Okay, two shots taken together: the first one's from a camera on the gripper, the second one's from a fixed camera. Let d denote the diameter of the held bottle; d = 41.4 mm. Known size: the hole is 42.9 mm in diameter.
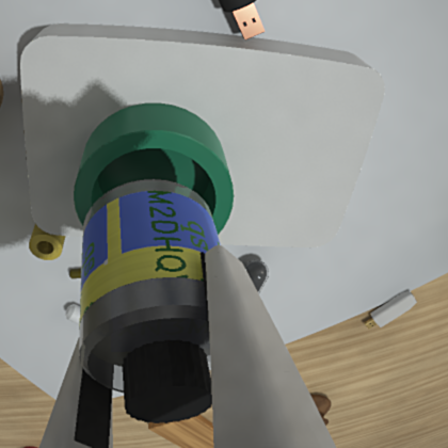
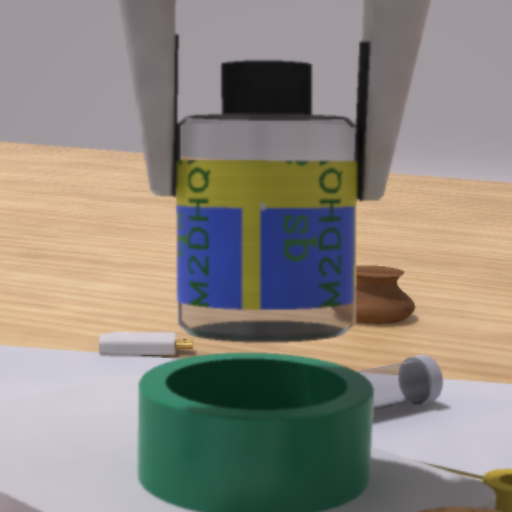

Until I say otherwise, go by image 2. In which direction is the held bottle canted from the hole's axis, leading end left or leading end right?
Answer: right

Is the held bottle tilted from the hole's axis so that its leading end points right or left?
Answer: right

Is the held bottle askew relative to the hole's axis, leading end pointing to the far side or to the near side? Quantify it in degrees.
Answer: 6° to the near side

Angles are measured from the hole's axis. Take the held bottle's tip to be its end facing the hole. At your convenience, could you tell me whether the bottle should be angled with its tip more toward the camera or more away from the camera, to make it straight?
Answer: Away

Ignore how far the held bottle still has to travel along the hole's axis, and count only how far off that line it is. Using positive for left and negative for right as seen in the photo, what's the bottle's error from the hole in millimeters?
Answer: -1.9 mm

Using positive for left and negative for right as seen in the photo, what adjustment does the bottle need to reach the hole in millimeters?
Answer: +1.9 mm

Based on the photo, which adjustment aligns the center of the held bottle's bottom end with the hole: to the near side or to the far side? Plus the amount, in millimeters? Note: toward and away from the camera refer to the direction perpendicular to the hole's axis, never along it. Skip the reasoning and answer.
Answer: 0.6 mm to the far side
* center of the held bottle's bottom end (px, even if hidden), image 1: (148, 228)
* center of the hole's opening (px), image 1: (153, 203)
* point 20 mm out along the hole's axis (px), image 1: (153, 241)
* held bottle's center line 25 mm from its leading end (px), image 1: (155, 288)
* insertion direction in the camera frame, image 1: [0.00, -0.56, 0.83]
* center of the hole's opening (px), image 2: (256, 382)
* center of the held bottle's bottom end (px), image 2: (266, 330)
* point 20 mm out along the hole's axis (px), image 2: (259, 299)
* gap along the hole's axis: 12.7 mm
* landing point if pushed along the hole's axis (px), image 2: (264, 383)
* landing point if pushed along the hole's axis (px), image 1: (148, 205)
